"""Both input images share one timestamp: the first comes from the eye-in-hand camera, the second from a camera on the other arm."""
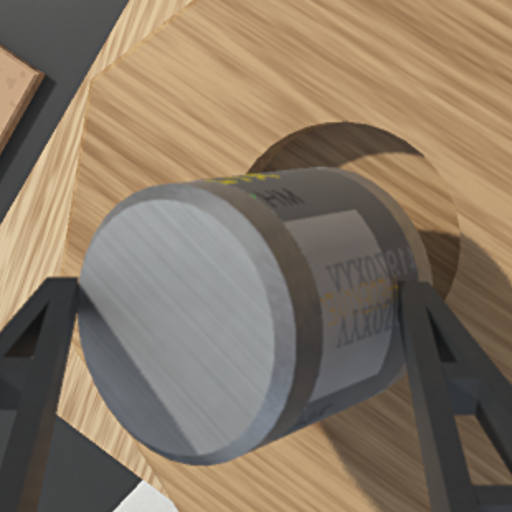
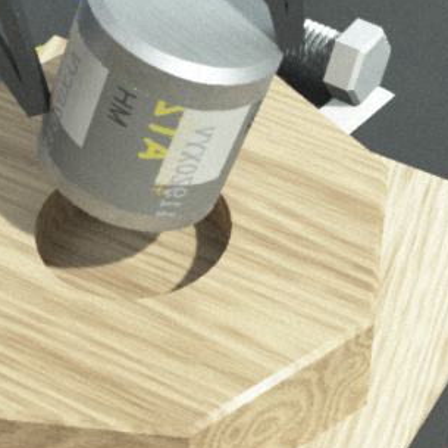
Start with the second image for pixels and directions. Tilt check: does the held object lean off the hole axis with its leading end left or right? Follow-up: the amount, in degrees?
Left, 21°

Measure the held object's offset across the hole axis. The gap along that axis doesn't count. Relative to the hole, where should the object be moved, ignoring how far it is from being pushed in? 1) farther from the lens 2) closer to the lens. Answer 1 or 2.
2

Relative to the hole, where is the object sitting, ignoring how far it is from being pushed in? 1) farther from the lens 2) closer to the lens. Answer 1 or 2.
1
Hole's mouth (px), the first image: [340, 240]
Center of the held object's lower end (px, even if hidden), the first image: [333, 283]
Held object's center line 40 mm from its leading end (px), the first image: [179, 325]
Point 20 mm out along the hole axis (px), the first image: [316, 252]
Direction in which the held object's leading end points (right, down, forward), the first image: [0.59, -0.09, 0.80]
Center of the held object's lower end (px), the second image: [126, 170]
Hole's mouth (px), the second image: [133, 226]
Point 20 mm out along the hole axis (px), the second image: [126, 155]
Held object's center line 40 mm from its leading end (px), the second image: [186, 16]
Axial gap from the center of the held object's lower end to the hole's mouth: 10.2 mm
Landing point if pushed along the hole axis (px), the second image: [129, 205]
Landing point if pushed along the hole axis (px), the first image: [344, 275]

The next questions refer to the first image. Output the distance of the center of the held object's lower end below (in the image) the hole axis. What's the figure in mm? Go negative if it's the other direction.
6.3

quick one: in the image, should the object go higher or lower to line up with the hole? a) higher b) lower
a
